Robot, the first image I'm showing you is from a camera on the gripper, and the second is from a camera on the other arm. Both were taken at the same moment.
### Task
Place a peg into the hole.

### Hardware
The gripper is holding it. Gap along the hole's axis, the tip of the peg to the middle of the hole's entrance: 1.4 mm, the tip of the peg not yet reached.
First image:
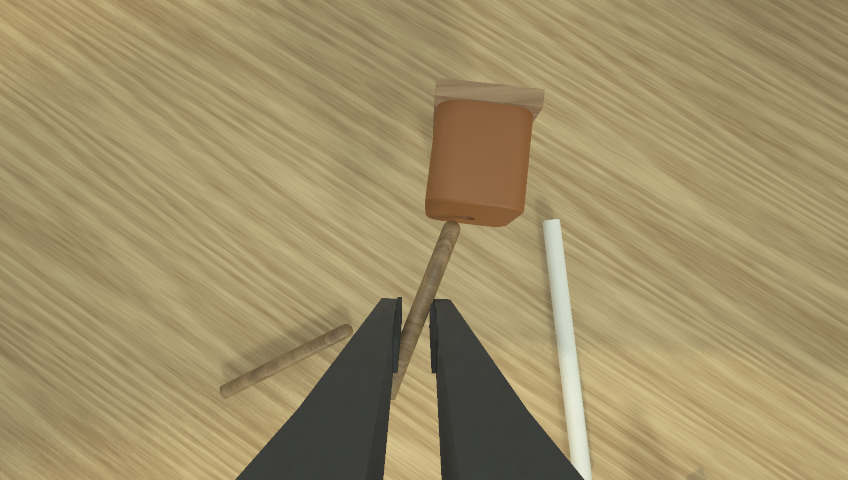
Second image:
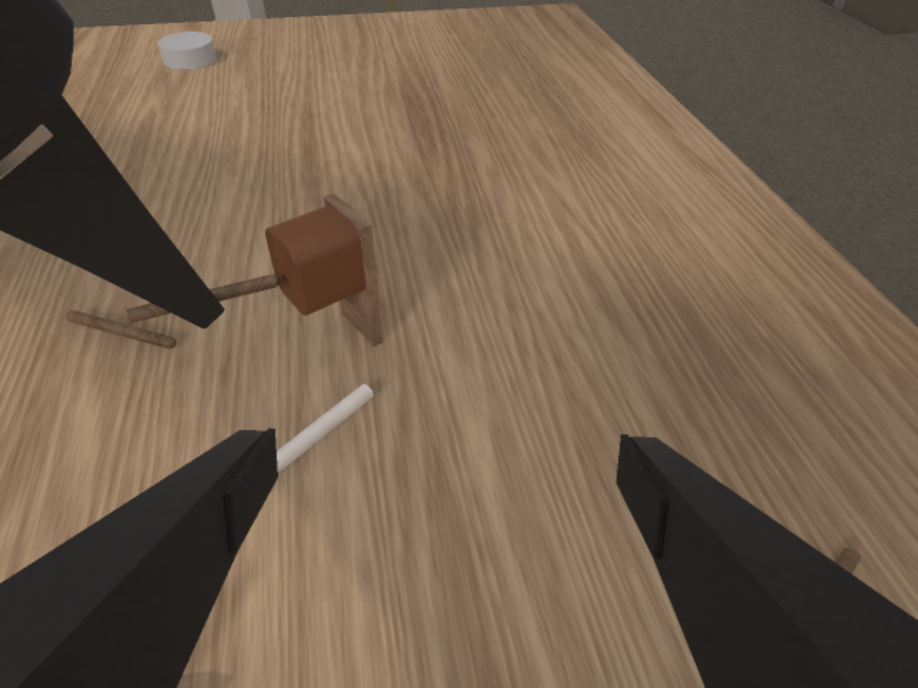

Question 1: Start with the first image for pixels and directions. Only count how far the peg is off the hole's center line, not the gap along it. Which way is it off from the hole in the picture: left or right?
Left
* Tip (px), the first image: x=454, y=221
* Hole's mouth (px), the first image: x=465, y=217
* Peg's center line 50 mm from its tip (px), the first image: x=392, y=380
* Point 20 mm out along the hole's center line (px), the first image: x=457, y=283
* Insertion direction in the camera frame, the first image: [0.12, -0.99, 0.11]
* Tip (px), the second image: x=279, y=279
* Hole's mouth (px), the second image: x=286, y=281
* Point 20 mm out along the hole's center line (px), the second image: x=237, y=302
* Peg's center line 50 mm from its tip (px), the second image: x=142, y=312
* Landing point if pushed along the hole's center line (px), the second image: x=282, y=278
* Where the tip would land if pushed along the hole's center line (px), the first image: x=455, y=216
